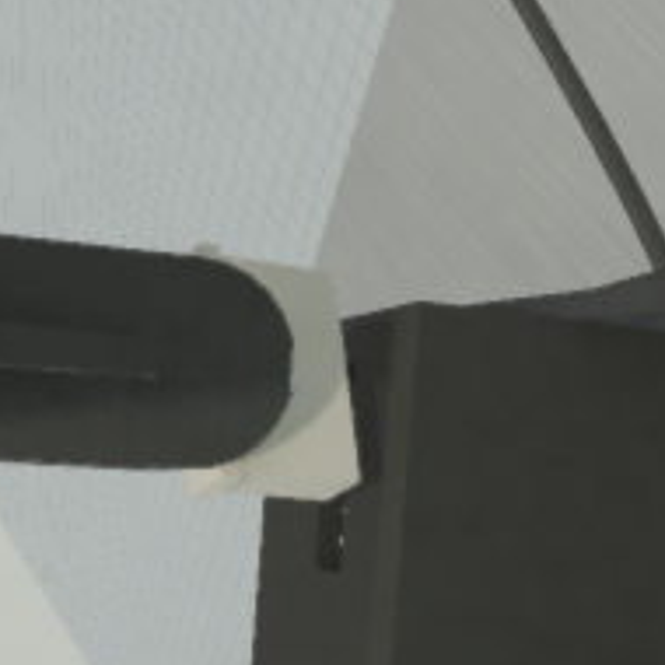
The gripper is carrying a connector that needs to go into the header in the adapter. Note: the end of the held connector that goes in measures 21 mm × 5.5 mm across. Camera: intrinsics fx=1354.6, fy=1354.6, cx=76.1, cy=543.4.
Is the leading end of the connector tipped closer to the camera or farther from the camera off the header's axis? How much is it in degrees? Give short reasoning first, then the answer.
If it were straight, the connector would be seen about 64° from end-on
It's seen about 57° from end-on
Its rear end leans 64 - 57 = 7° closer to the camera, so its leading end points farther from the camera
Answer: farther, 7°
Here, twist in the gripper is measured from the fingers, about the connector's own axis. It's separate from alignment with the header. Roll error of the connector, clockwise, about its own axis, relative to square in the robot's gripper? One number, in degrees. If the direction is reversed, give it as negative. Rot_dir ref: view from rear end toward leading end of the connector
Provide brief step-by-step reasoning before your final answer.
Across its leading end, its midline runs from (320, 286) to (345, 491)
Square in the fingers, that would run from (341, 275) to (323, 497)
So it's rolled about 20° counterclockwise
Answer: -20
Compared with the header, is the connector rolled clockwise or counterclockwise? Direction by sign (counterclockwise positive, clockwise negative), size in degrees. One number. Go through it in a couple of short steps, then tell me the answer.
Across its leading end, its midline runs from (320, 286) to (345, 491)
Matched to the header, that would run from (341, 275) to (323, 497)
So it's rolled about 20° counterclockwise
Answer: 20
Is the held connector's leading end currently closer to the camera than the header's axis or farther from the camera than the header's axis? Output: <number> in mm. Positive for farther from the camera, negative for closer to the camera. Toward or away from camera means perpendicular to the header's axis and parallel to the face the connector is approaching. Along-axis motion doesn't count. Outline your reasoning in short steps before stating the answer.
Leading end at (332, 386), header at (335, 466)
Gap along the axis ≈ 4.7 mm
Pushed straight in, it lands at (376, 390)
Its miss has a component of 32.9 px closer to the camera
Scale that way ≈ 4.71 px/mm
Offset = 32.9 / 4.71 = 7.0 mm
Answer: -7.0
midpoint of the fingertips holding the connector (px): (263, 378)
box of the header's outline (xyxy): [314, 358, 356, 572]
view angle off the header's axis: 64°
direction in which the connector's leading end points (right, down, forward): [0.92, 0.06, 0.40]
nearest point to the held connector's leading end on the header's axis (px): (293, 462)
